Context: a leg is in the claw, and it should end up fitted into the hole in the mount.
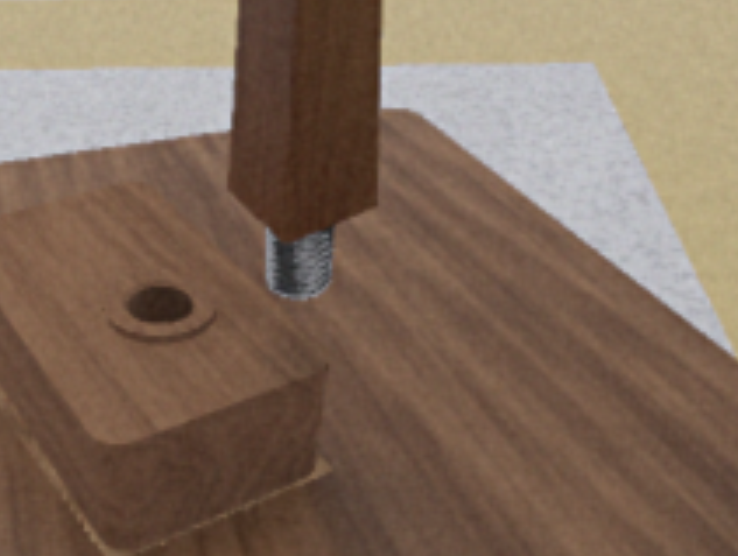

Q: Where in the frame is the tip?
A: [298, 279]
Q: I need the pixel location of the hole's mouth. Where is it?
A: [160, 301]
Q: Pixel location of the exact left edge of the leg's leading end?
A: [267, 280]
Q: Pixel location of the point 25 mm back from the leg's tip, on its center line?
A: [301, 191]
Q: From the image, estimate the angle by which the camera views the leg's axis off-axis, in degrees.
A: 49 degrees
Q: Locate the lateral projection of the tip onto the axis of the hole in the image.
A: [159, 259]
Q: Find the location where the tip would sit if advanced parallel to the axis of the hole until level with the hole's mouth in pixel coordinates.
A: [294, 321]
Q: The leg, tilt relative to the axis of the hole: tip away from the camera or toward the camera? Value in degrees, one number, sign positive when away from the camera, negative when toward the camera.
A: +7
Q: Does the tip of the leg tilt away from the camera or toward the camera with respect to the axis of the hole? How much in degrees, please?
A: away, 7 degrees
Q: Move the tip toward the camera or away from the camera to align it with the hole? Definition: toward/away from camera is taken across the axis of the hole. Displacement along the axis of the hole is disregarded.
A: away
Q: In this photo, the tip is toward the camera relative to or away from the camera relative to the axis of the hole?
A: toward
